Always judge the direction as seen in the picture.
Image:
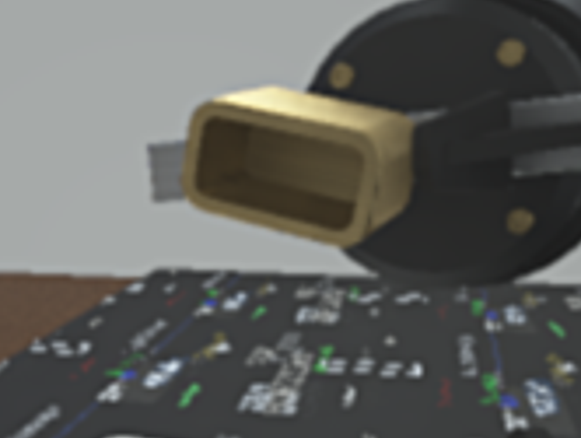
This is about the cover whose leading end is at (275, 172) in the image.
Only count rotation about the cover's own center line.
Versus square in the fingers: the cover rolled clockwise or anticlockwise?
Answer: clockwise
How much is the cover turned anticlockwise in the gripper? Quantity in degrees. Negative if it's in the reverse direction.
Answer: -18
